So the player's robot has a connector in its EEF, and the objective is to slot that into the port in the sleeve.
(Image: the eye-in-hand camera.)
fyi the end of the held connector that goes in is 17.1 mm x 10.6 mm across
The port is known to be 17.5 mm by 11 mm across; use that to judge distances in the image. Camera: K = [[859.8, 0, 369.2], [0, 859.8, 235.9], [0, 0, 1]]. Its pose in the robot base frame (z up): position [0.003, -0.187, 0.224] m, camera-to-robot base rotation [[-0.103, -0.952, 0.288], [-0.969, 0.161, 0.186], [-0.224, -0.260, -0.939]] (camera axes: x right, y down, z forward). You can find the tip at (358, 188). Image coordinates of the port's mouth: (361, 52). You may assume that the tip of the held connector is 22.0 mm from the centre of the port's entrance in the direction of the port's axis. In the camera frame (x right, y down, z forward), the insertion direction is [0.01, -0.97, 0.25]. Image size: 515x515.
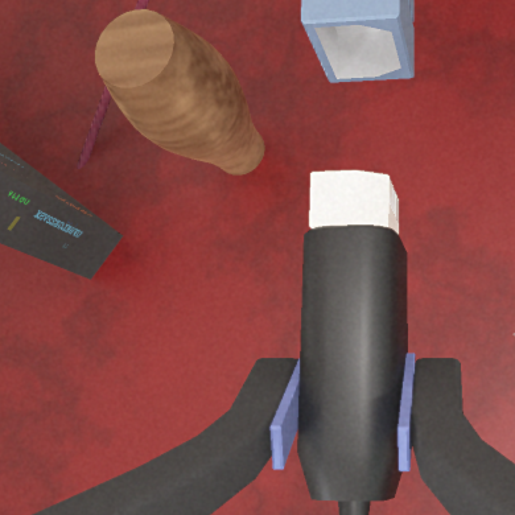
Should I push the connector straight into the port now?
Yes. It's lined up and straight, so guide it straight in.

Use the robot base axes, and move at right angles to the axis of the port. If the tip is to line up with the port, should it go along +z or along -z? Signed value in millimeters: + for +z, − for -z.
0.0

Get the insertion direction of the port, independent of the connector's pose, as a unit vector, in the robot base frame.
[0.99, -0.12, 0.01]

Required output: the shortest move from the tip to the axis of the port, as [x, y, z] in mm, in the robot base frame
[0.0, -0.1, 0.0]

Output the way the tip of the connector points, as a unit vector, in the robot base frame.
[0.99, -0.12, 0.01]
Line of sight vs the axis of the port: 63°
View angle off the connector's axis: 72°
